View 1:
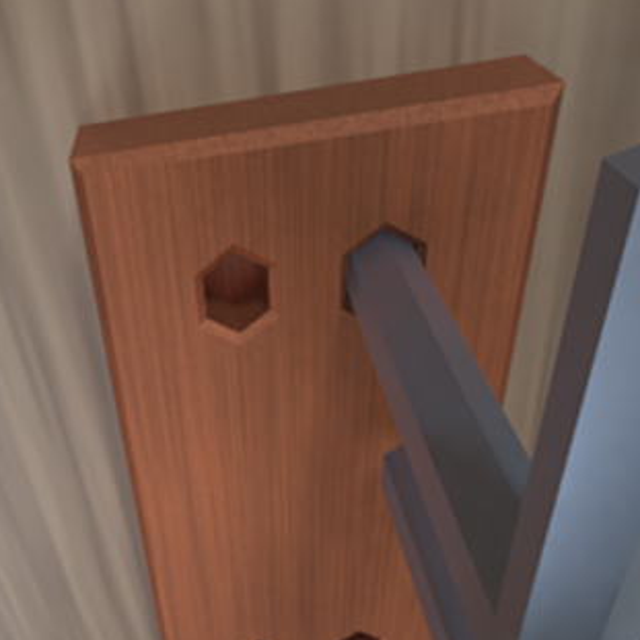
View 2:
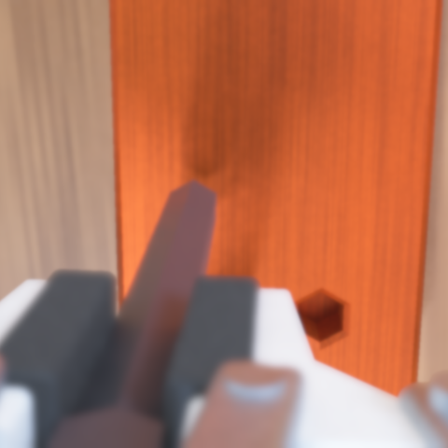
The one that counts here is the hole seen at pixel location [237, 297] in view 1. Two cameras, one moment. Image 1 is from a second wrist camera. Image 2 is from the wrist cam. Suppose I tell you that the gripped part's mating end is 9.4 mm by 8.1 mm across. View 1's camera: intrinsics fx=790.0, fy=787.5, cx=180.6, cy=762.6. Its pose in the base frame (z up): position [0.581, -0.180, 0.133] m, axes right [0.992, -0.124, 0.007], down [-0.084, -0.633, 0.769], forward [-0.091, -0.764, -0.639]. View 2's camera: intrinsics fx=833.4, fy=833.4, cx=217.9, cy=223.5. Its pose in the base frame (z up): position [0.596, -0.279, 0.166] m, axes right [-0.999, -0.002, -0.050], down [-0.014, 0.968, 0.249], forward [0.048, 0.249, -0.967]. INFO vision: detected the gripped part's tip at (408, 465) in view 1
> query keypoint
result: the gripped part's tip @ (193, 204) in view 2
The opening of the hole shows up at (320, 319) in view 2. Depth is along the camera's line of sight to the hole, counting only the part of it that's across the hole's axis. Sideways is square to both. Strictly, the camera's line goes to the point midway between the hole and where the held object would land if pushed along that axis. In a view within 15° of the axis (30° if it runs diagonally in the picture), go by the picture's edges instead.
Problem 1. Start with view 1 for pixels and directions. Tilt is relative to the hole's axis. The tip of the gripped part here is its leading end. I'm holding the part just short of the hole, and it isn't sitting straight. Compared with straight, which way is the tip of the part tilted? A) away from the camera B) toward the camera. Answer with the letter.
A
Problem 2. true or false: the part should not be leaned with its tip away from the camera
true
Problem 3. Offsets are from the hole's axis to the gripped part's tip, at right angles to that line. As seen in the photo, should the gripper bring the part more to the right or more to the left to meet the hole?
It should bring it more to the left.
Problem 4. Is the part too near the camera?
No
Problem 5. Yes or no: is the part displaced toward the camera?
No
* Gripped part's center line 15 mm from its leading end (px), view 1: (430, 520)
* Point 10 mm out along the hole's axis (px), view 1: (241, 328)
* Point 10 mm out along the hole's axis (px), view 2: (324, 339)
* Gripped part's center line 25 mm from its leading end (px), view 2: (179, 249)
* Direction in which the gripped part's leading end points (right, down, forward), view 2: [0.05, -0.28, 0.96]
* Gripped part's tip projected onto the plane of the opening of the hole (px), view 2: (196, 196)
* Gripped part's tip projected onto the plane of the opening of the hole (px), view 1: (399, 441)
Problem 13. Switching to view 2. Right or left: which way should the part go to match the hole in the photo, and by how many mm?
Right, 23 mm
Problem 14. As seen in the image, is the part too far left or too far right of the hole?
Too far left
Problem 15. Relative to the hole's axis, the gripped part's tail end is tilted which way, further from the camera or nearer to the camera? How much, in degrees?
Further, 2°
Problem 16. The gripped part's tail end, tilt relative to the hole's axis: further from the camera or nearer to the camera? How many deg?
Further, 2°
